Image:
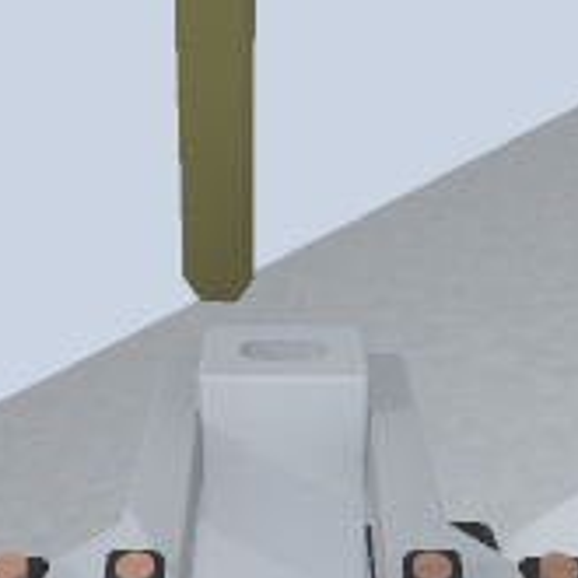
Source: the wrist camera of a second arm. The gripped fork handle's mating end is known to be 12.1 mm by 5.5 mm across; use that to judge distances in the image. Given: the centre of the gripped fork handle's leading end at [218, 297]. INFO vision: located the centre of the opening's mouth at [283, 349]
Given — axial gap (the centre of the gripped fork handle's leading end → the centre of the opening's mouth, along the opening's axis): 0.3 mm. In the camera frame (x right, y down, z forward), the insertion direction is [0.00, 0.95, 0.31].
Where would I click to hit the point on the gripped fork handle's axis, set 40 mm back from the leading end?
[215, 70]
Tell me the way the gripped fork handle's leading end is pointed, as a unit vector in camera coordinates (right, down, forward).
[-0.01, 0.90, 0.43]
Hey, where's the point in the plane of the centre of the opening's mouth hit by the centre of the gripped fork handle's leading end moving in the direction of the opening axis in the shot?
[218, 298]
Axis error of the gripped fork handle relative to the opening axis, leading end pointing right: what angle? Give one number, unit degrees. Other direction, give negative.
-0.6
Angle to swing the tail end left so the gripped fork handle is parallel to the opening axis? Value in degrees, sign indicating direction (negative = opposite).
0.6
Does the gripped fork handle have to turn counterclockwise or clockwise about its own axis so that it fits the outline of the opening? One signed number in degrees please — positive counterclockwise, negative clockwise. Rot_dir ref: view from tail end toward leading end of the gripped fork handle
4.2
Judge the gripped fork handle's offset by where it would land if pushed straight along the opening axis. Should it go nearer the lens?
Yes
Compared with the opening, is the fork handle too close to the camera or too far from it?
Too far
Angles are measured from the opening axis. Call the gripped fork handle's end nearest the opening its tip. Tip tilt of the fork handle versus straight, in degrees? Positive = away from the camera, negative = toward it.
+7.1°
